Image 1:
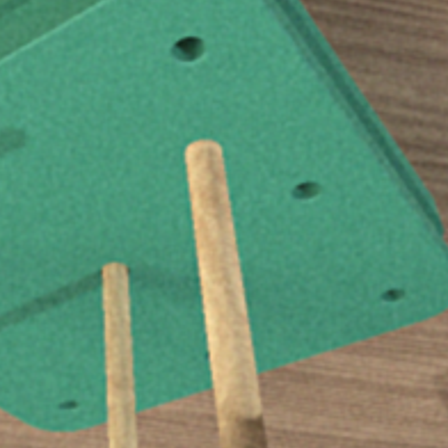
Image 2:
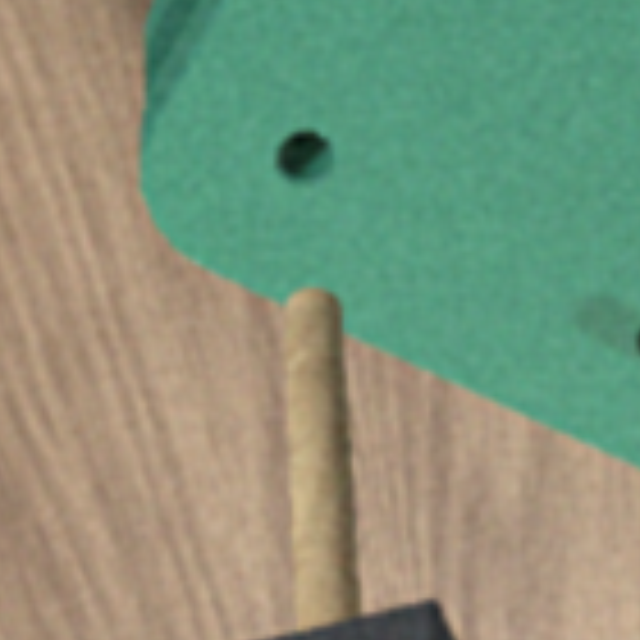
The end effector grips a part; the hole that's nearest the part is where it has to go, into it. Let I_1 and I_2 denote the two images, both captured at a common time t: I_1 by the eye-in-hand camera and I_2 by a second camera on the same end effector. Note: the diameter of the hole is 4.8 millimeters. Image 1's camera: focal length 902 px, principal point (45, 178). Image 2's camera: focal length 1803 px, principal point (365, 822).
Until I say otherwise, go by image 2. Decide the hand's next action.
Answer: It's lined up and straight, so guide it straight in.
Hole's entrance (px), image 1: (189, 51)
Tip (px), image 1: (203, 152)
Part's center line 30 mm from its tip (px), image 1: (231, 355)
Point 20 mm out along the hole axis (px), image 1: (203, 152)
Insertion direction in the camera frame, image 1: [0.01, -0.75, 0.66]
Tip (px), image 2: (313, 311)
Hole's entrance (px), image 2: (305, 157)
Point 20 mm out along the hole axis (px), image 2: (313, 311)
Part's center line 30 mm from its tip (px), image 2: (328, 595)
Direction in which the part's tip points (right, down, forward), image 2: [-0.05, -0.82, 0.57]
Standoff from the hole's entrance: 20 mm
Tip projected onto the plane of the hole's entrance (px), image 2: (305, 157)
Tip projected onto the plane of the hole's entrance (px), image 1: (189, 51)
